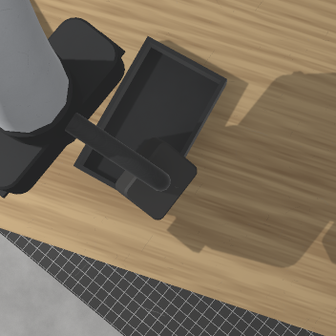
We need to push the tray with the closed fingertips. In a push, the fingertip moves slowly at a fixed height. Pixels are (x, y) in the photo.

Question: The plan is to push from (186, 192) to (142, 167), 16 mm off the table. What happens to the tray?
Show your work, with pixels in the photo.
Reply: In the photo, it goes mostly left.
The center of mass is at (151, 124).
The push's line passes below the center of mass.
Pushing left, below the center of mass, turns it clockwise.
Answer: It slides, and turns clockwise by about 20° (seen from above).
